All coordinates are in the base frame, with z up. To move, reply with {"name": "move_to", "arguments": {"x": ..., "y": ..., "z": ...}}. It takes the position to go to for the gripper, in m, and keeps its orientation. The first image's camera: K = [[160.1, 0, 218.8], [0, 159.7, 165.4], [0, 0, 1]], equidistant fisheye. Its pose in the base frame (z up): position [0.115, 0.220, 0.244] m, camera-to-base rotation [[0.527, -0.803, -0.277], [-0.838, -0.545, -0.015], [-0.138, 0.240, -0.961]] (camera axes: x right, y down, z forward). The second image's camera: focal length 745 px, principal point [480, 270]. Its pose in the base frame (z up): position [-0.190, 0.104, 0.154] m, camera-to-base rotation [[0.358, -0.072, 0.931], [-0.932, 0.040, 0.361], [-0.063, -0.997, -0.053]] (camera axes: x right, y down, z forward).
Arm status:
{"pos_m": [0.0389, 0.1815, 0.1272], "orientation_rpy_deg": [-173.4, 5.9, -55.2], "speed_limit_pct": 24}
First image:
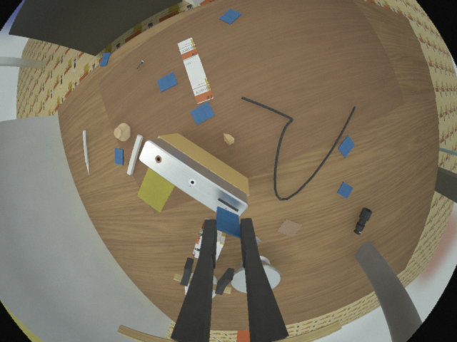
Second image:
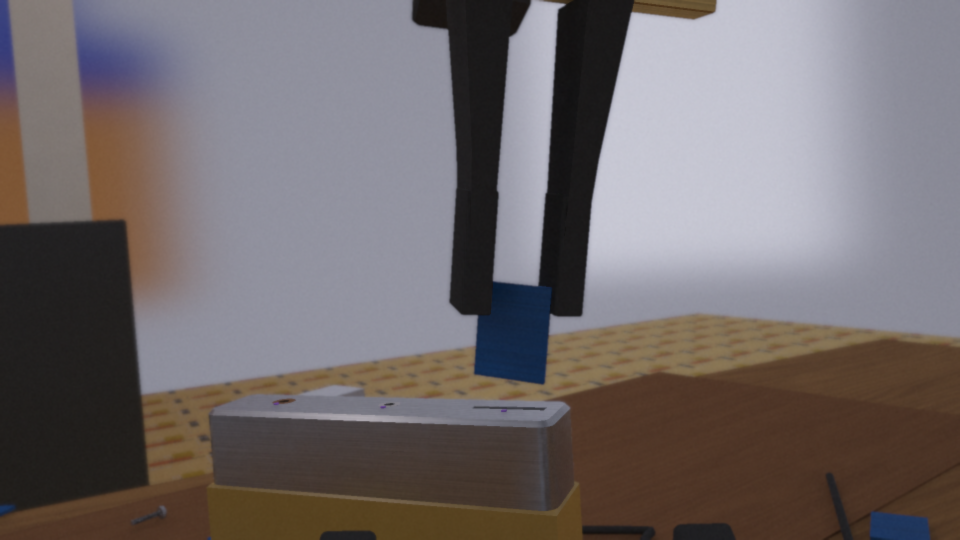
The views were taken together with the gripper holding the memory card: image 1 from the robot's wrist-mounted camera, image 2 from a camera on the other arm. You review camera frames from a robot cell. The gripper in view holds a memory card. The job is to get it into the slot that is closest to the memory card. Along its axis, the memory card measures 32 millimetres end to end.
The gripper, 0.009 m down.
{"name": "move_to", "arguments": {"x": 0.0389, "y": 0.1815, "z": 0.1182}}
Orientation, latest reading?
[-173.4, 5.9, -55.2]
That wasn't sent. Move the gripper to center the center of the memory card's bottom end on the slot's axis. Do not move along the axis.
{"name": "move_to", "arguments": {"x": 0.0401, "y": 0.1827, "z": 0.1272}}
